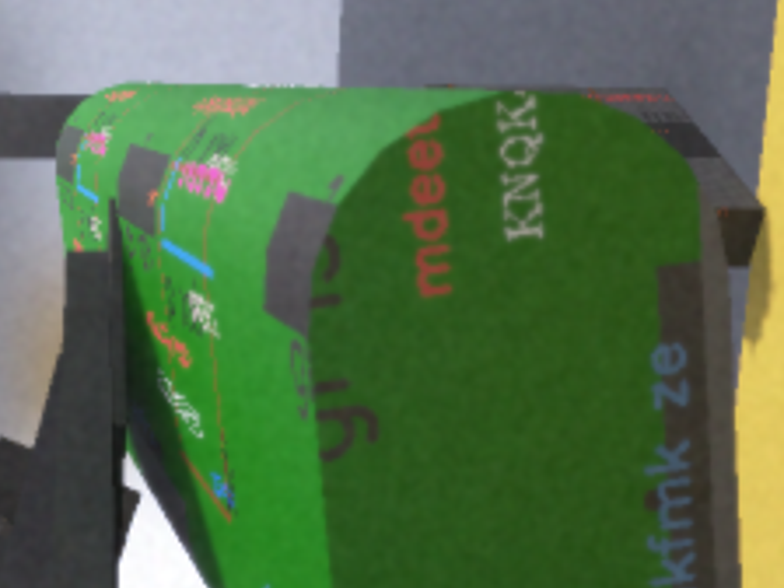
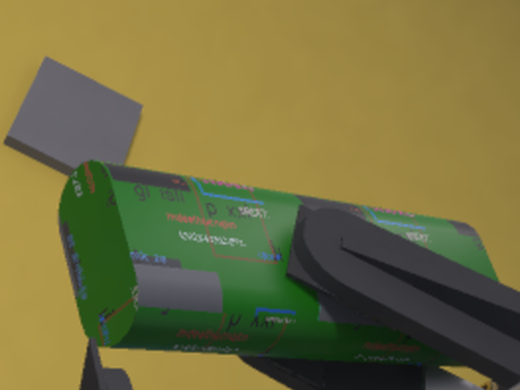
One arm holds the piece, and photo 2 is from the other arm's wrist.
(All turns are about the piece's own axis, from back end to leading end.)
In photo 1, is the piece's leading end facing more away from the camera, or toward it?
away

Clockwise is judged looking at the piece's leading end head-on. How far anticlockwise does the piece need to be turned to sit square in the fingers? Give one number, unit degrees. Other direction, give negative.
+8
